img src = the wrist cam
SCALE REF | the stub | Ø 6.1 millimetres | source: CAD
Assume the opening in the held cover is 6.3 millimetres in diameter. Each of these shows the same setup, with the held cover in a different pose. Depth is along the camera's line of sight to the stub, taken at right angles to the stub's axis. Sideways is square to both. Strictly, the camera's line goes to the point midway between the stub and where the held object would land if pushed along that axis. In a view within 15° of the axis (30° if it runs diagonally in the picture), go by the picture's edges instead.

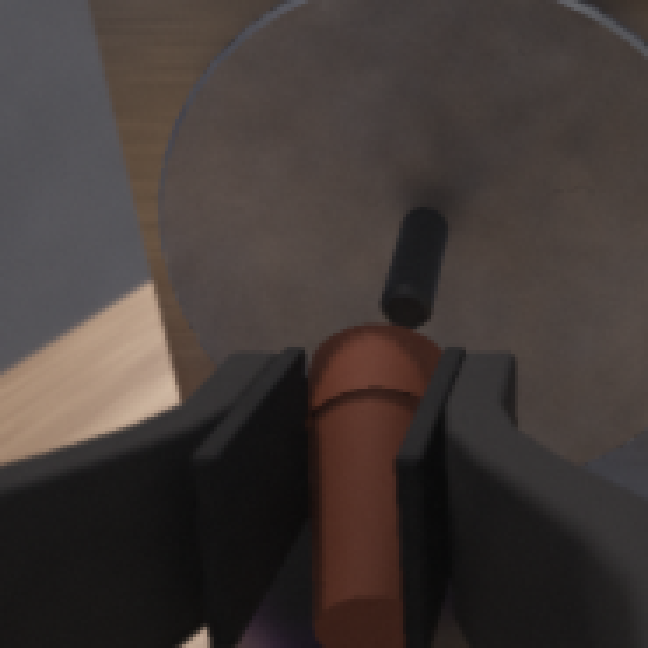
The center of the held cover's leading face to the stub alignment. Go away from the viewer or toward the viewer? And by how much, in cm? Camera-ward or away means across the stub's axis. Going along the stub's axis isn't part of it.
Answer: Toward, 0.07 cm

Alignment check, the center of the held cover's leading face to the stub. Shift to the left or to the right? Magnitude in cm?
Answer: Right, 0.11 cm

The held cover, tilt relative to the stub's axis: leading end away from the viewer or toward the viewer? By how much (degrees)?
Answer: Toward, 8 degrees

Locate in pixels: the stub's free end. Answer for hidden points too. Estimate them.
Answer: (405, 311)

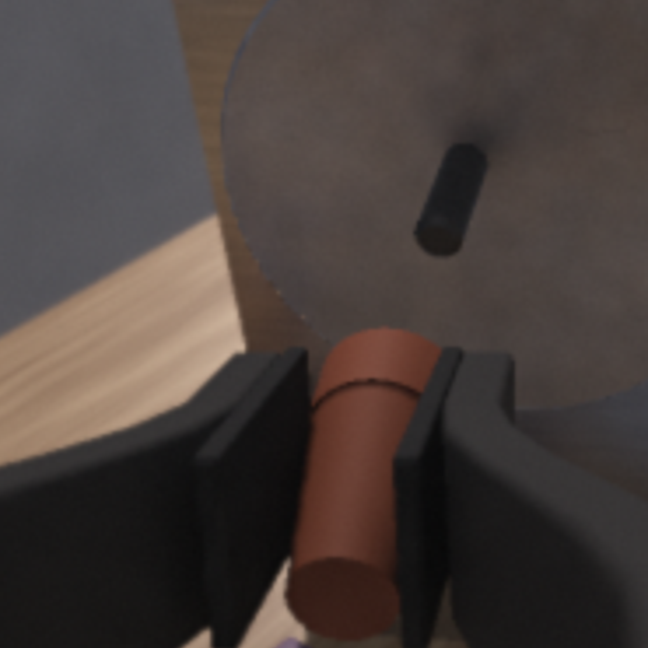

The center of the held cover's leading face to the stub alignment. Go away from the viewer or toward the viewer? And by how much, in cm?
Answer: Toward, 0.20 cm

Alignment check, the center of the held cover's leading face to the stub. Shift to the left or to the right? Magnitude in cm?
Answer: Left, 0.08 cm

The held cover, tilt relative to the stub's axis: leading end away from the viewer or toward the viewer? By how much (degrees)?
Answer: Away, 4 degrees

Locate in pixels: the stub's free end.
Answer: (437, 240)

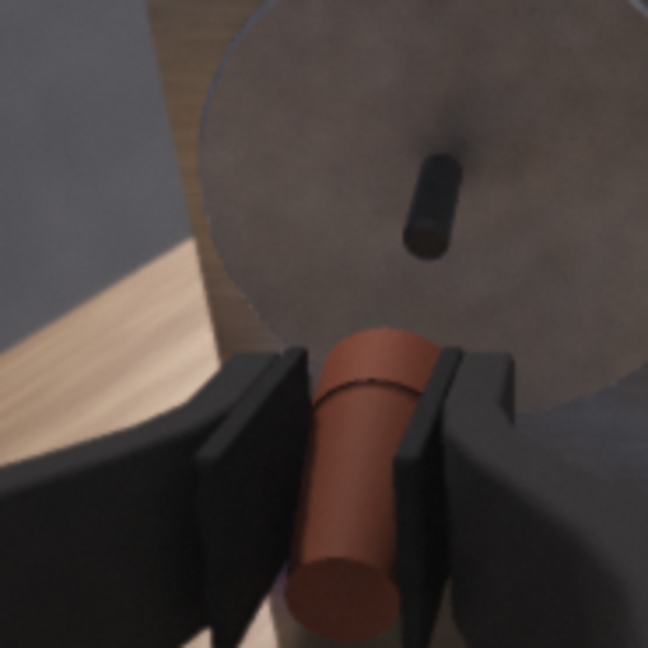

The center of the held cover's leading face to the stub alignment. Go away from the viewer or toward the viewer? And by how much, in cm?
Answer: 0.00 cm

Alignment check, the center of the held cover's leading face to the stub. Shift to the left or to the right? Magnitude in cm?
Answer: 0.00 cm

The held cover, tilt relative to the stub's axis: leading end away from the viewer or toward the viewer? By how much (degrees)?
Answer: 0 degrees

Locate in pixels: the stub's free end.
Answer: (425, 243)

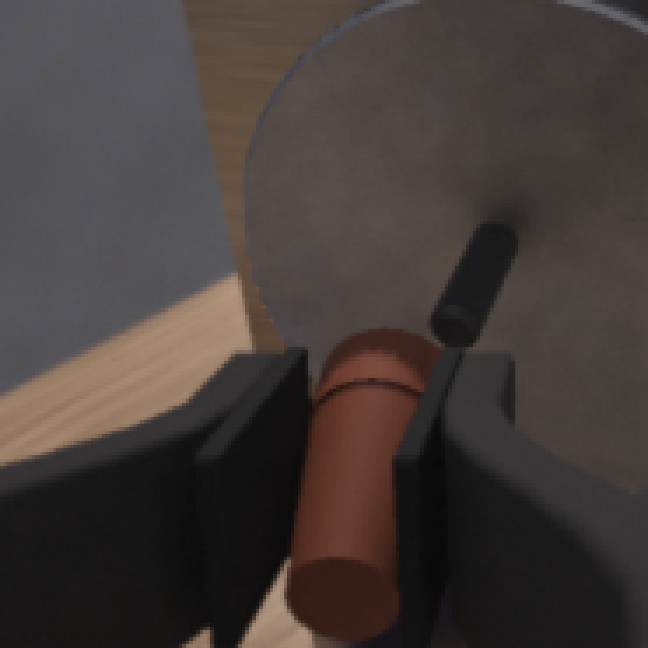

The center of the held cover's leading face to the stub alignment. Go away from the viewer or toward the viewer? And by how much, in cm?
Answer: Toward, 0.22 cm

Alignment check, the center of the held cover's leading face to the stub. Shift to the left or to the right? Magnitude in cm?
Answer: Right, 0.32 cm

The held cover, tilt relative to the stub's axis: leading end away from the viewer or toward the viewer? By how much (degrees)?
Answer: Away, 6 degrees

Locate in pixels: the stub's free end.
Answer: (452, 332)
